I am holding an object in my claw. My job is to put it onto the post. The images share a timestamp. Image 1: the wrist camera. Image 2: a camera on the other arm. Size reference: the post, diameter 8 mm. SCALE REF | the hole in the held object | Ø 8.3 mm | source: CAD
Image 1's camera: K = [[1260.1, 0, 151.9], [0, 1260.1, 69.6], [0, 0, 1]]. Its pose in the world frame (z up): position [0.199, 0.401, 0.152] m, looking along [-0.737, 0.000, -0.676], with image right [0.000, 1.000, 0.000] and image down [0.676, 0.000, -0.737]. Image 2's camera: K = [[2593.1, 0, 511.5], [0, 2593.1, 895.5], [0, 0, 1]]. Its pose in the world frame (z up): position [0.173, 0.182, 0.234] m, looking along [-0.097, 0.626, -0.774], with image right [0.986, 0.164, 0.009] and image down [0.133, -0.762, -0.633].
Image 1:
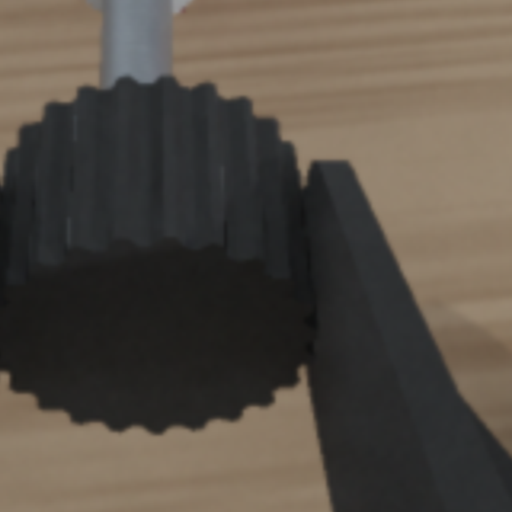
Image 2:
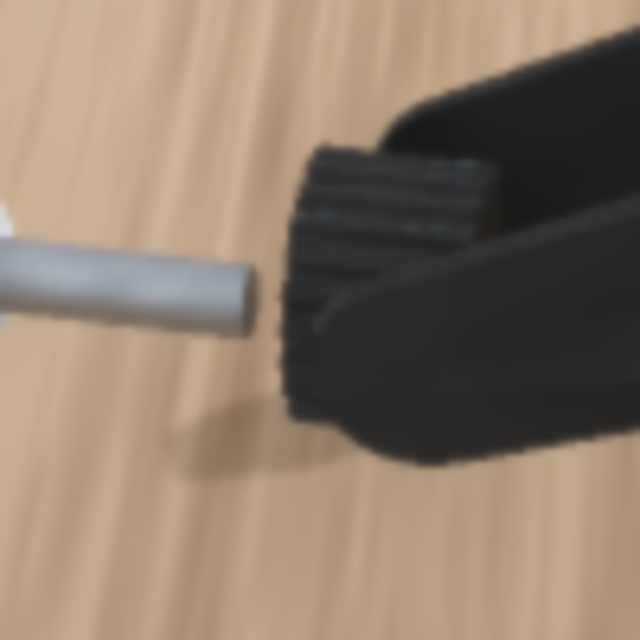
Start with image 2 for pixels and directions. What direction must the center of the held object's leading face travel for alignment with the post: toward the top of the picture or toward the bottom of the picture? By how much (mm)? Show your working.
Leading end at (309, 284), post at (250, 302)
Gap along the axis ≈ 6.1 mm
Pushed straight on, it lands at (252, 278)
Its miss has a component of 24.2 px toward the top of the picture
Scale that way ≈ 9.61 px/mm
Offset = 24.2 / 9.61 = 2.5 mm
Answer: Down, 2.5 mm
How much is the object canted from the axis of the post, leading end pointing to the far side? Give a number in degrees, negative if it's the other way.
0
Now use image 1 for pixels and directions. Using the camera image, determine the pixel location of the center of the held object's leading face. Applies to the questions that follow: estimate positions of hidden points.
(151, 183)
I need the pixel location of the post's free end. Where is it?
(135, 151)
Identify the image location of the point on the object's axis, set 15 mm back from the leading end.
(151, 310)
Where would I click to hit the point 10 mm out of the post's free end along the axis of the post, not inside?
(134, 226)
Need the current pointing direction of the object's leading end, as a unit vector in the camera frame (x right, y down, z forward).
[0.00, -0.68, 0.73]
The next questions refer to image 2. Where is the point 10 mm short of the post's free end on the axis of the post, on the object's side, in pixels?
(342, 313)
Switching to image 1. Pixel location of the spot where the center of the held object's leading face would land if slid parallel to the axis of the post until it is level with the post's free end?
(151, 137)
